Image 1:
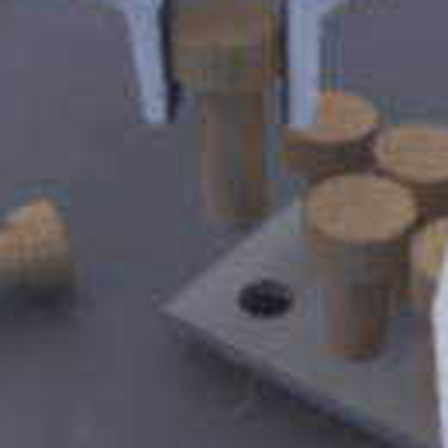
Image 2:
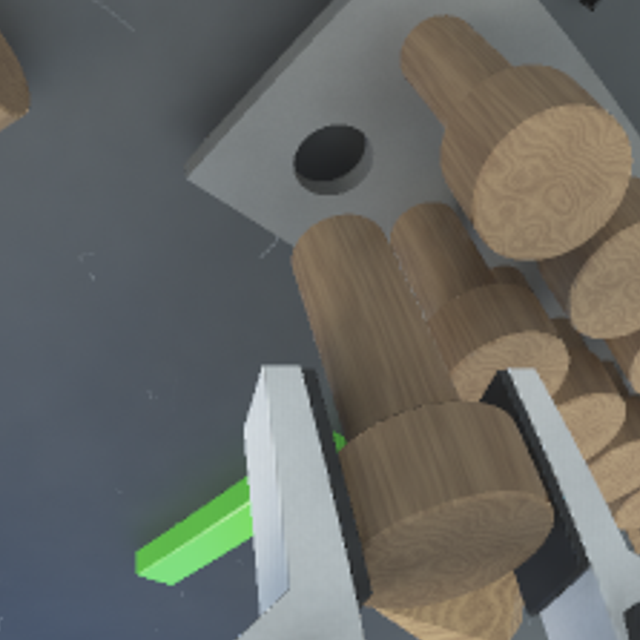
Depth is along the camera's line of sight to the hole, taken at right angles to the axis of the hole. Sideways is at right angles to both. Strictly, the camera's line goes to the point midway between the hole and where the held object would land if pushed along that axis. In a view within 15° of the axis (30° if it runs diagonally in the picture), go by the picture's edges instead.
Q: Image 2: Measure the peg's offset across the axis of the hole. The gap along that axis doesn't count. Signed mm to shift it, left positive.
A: -6 mm

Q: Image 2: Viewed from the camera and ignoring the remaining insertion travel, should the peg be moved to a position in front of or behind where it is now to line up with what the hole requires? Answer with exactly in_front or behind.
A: behind

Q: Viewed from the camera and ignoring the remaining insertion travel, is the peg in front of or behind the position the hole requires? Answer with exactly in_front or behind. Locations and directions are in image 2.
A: in_front

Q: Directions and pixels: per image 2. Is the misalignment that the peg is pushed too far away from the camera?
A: No
